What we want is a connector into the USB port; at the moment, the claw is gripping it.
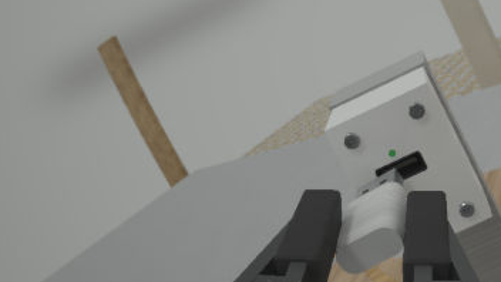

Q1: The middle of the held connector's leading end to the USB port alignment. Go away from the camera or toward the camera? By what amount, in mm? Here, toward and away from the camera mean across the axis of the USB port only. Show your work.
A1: Tip at (380, 184), USB port at (401, 169)
Gap along the axis ≈ 2.9 mm
Pushed straight in, it lands at (380, 180)
Its miss has a component of 11.6 px away from the camera
Scale that way ≈ 3.47 px/mm
Offset = 11.6 / 3.47 = 3.3 mm
So: toward, 3.3 mm
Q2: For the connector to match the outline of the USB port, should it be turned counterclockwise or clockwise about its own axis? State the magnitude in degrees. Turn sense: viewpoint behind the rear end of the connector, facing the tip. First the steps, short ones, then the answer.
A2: Across its tip, its midline runs from (361, 195) to (399, 174)
Matched to the USB port, that would run from (360, 193) to (401, 175)
So it's rolled about 6° counterclockwise
So: clockwise, 6°
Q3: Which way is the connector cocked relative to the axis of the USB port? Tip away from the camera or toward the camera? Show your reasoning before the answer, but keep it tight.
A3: Tip at (380, 184)
30 mm back along its center line: (371, 239)
If it were straight, that would be at (377, 234)
The difference has a component of 4.4 px away from the camera
At about 4.03 px/mm, that's 4.4 / 4.03 = 1.1 mm
Its rear end leans asin(1.1 / 30) = 2° that way, so its tip points toward the camera
So: toward
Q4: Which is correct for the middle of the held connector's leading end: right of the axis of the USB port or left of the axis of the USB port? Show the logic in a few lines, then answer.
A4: Tip at (380, 184), USB port at (401, 169)
Gap along the axis ≈ 2.9 mm
Pushed straight in, it lands at (380, 180)
Its miss has a component of 19.8 px left
Scale that way ≈ 3.74 px/mm
Offset = 19.8 / 3.74 = 5.3 mm
So: left
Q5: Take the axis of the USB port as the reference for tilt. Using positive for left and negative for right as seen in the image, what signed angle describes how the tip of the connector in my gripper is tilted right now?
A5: -3°
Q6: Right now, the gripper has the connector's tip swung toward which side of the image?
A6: Right
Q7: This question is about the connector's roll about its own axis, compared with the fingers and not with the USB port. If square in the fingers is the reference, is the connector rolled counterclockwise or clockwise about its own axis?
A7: counterclockwise
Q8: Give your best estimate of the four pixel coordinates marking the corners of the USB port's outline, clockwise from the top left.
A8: (375, 171), (418, 152), (426, 167), (384, 187)
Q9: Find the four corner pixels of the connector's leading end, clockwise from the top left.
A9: (357, 188), (395, 167), (404, 180), (366, 201)
